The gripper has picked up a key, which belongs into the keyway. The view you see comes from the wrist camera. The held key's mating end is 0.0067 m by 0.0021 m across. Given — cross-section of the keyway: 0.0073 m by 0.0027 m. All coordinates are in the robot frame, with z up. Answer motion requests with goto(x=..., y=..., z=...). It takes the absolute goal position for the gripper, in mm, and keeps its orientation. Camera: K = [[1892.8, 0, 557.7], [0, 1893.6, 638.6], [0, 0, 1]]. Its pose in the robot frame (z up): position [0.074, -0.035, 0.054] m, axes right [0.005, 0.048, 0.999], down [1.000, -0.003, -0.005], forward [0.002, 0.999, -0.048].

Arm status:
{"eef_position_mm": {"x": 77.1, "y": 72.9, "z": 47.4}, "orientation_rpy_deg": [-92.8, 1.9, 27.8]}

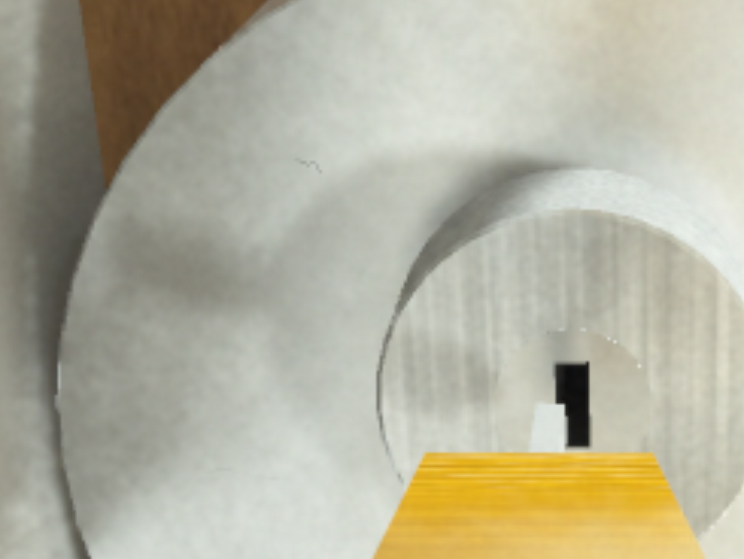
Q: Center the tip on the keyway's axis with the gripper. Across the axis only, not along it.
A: goto(x=77.2, y=73.0, z=48.8)
